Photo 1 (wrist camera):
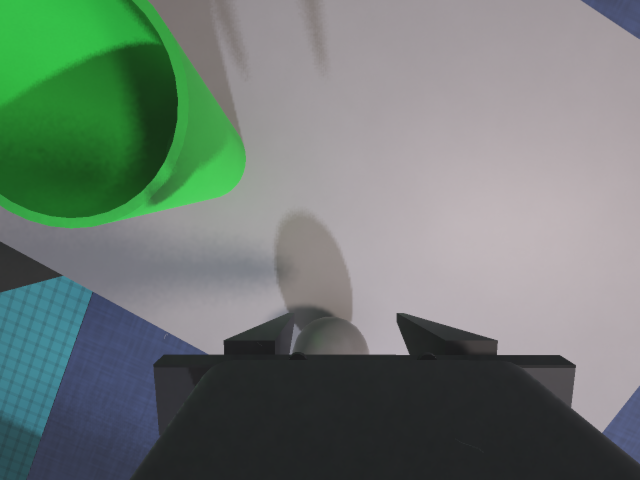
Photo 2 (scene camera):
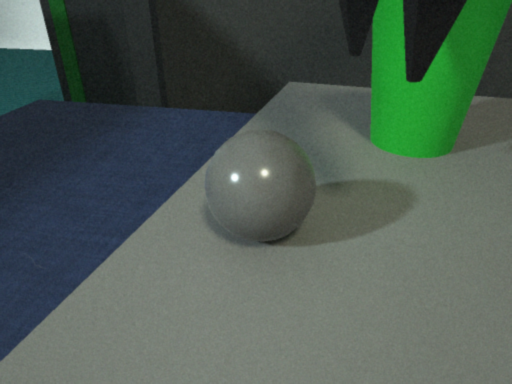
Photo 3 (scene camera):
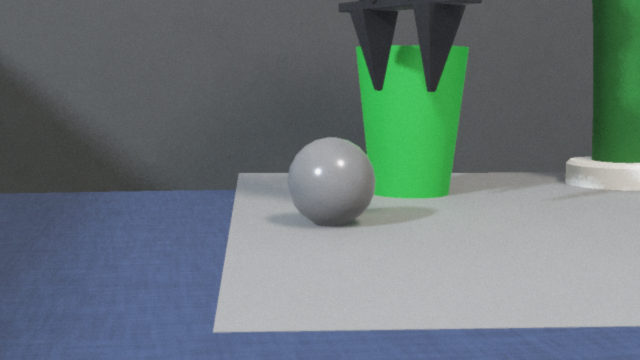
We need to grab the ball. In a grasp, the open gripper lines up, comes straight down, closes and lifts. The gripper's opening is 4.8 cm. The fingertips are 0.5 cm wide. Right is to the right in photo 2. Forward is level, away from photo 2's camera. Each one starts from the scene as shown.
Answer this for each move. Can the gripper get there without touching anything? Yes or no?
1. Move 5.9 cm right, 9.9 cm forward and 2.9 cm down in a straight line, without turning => No
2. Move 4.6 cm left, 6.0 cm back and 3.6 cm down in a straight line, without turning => Yes
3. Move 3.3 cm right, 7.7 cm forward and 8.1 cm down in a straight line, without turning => No
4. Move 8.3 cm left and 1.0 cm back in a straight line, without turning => Yes
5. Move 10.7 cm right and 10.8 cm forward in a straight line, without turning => No
